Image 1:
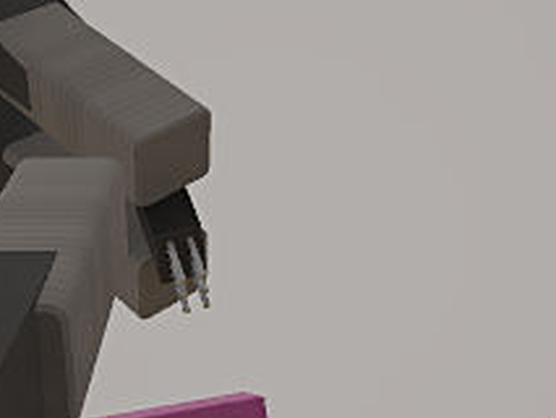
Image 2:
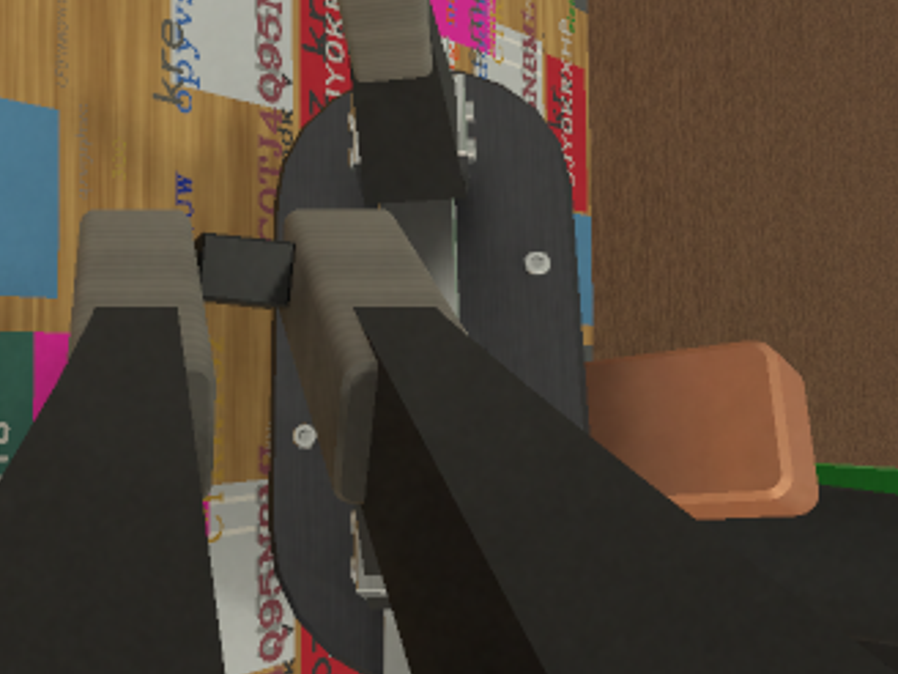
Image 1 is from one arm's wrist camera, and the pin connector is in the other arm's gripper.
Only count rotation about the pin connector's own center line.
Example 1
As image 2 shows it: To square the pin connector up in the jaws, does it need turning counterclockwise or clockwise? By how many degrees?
Counterclockwise, 6°

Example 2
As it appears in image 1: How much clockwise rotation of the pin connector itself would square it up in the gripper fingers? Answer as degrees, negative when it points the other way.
6

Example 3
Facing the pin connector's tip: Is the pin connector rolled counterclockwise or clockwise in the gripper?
Counterclockwise
